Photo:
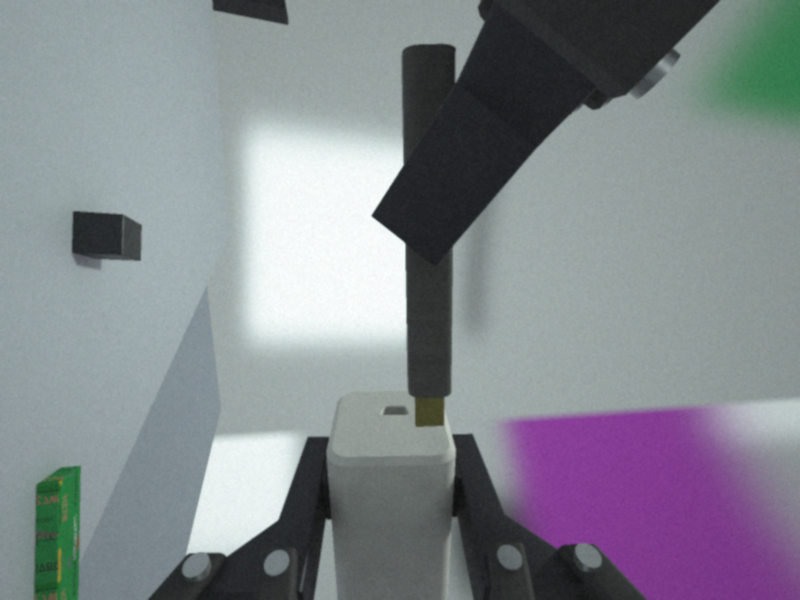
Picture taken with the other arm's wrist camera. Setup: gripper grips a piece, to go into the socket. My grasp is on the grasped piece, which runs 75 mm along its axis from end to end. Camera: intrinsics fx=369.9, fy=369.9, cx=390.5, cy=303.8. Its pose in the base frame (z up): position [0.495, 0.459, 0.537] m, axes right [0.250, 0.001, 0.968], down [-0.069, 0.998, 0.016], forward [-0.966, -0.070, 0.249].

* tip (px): (429, 422)
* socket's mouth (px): (394, 410)
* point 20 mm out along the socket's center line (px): (394, 344)
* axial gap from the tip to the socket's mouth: 7.3 mm
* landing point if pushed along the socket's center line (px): (428, 449)
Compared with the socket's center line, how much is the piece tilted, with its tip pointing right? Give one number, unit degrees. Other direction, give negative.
1
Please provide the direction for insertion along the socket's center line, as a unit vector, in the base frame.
[-0.36, 0.93, 0.10]
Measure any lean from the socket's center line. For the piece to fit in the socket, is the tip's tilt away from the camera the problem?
No
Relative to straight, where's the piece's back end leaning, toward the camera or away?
It's leaning away from the camera.
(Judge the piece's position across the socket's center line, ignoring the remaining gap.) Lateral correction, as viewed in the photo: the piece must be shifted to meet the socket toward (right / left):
Left
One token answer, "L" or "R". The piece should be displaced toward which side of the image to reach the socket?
L
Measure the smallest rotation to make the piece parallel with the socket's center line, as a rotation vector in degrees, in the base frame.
[0, 0, 4]
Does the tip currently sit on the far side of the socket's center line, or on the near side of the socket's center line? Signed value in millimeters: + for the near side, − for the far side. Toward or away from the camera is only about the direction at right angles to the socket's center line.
15.6
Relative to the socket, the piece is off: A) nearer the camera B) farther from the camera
A
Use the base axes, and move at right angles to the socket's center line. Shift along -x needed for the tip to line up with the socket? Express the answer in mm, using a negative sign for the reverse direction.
16.3
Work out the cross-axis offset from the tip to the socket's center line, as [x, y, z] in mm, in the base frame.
[-16.3, -5.9, -3.8]
